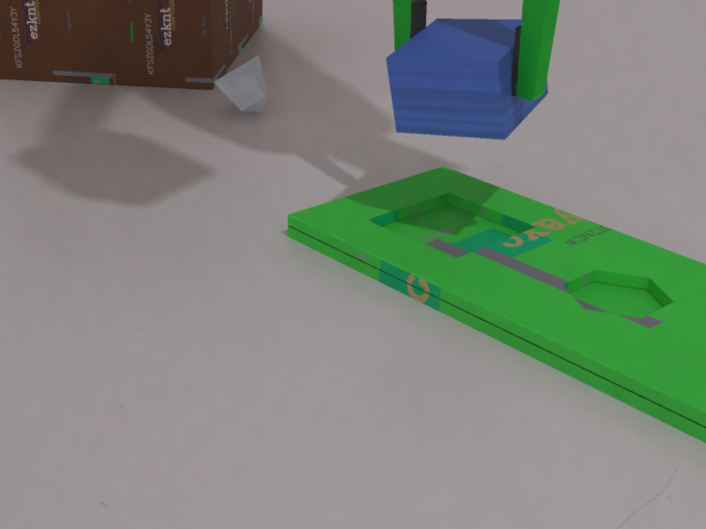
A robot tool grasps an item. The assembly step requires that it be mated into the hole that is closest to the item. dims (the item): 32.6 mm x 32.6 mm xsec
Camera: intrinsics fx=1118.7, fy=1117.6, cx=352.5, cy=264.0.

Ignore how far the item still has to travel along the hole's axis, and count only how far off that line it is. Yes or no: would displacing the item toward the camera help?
Yes
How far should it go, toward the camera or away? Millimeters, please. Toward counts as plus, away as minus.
+3.8 mm
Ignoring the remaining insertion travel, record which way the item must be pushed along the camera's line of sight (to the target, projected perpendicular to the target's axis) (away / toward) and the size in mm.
Toward, 3.8 mm
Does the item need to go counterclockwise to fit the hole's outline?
No
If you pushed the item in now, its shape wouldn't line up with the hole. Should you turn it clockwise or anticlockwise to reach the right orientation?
Turn it clockwise.
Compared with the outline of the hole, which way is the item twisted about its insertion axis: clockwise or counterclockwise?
It's twisted counterclockwise.
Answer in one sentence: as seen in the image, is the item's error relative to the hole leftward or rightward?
Its error is rightward.
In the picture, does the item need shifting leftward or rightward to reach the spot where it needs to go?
It needs shifting leftward.
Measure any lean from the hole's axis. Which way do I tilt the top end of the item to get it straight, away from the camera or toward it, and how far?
Away from the camera, 5 degrees
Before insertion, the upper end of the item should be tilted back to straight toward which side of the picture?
Right
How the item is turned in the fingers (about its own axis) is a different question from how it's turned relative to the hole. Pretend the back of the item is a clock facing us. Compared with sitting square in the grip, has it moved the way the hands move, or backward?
It has moved backward, 19°.
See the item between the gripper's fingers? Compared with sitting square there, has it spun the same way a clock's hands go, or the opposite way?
It has spun the opposite way to a clock's hands, by 19°.
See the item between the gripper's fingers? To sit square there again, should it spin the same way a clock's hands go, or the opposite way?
It should spin the same way as a clock's hands, by 19°.
